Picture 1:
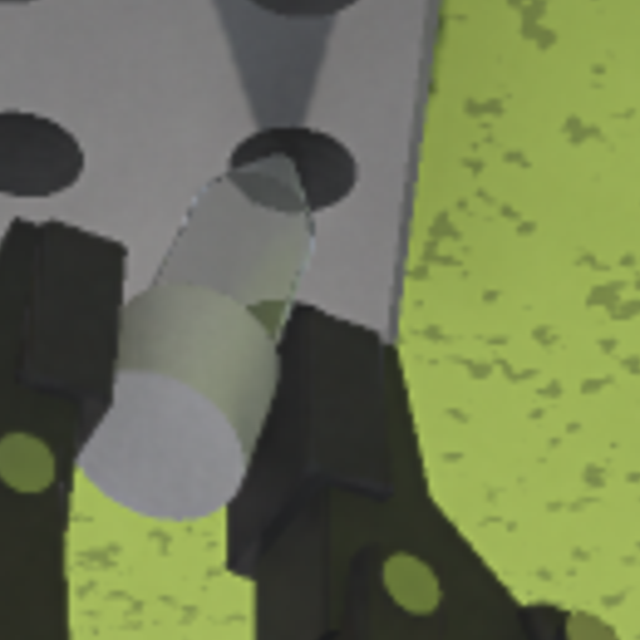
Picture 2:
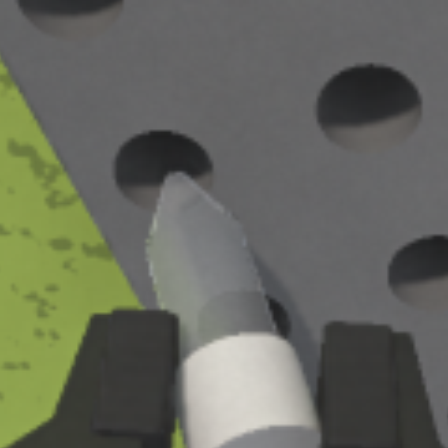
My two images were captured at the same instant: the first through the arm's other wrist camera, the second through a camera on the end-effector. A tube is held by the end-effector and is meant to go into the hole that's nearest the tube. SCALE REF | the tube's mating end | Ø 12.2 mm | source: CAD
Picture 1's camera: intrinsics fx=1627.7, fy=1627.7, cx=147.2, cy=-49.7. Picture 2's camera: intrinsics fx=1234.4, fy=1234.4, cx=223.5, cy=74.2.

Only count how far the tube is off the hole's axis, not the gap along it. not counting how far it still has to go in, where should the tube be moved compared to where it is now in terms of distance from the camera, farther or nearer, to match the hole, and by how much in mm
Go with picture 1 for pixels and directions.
farther, 1.2 mm

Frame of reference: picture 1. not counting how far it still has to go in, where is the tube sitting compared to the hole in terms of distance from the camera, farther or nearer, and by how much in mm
nearer, 1.2 mm

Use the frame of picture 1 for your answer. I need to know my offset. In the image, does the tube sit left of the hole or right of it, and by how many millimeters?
Left of it, 1.3 mm

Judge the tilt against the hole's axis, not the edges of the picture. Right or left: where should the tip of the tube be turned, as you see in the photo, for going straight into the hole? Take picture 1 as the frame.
left

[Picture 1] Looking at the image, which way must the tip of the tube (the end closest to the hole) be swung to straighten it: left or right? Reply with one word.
left

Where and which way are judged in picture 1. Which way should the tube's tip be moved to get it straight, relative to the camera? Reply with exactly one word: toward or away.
toward

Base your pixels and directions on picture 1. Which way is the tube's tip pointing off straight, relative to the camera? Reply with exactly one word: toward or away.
away
